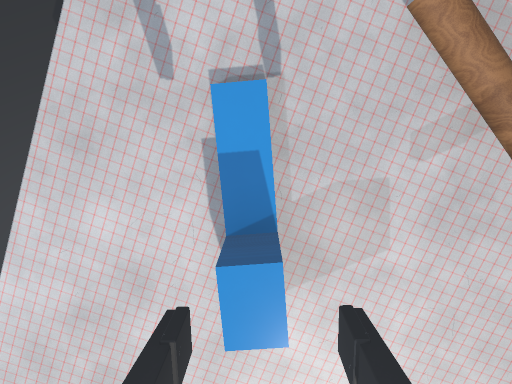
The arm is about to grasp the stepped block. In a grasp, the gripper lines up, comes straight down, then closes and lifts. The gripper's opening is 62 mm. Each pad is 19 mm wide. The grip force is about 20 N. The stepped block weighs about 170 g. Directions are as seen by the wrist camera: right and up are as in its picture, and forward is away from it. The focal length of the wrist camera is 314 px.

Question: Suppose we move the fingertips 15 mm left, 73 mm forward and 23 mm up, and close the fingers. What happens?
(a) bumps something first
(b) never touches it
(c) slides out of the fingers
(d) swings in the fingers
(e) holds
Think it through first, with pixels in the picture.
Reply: Open fingertips: (191, 245) and (286, 244)
Their height above the table: 42 mm
Way in: clear.
The fingers overlap it by 25 mm from their tips.
Width at the pads: 39 mm
Once gripped, the pads press on it head-on.
Weight: about 170 g
Center of mass: (252, 251), 7 mm horizontally from the middle of where it's gripped
The pads can hold that.
Answer: e

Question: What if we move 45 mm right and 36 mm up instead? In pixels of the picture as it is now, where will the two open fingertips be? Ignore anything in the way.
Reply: (297, 244) and (445, 242)

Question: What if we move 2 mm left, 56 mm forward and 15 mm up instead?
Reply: (206, 264) and (310, 263)
